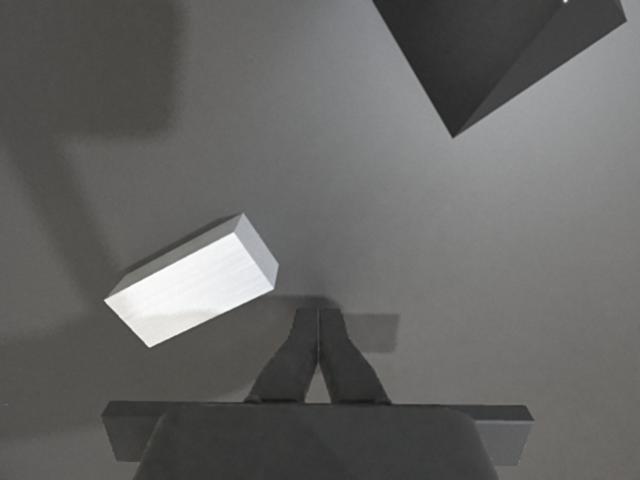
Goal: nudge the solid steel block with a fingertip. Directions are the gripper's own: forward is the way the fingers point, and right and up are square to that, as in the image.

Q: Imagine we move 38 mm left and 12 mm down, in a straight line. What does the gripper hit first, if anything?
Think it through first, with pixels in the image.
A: Path of the gripper's tip: (318, 323) to (226, 346)
Height above the table: 8 mm to 8 mm
Nothing is in the way.
Answer: Nothing
